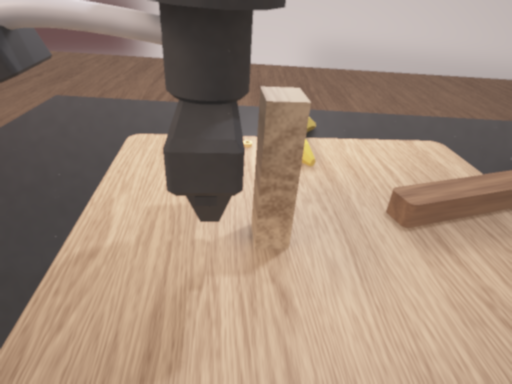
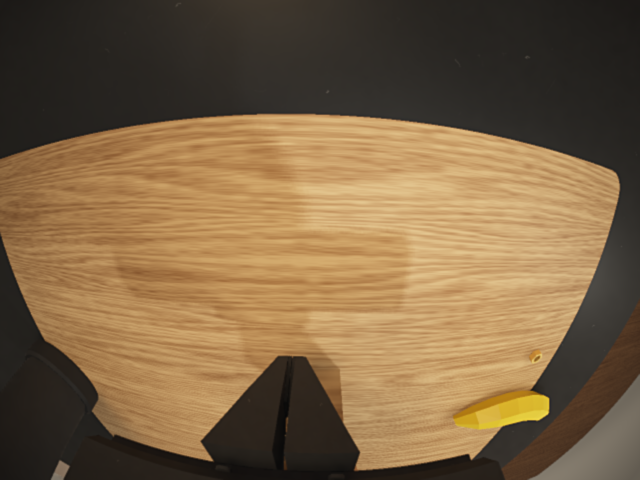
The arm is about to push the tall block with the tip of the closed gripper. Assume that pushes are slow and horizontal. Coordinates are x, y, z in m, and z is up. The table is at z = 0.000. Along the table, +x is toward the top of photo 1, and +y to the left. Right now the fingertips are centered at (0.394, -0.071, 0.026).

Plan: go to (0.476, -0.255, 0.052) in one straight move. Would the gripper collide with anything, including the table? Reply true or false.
true
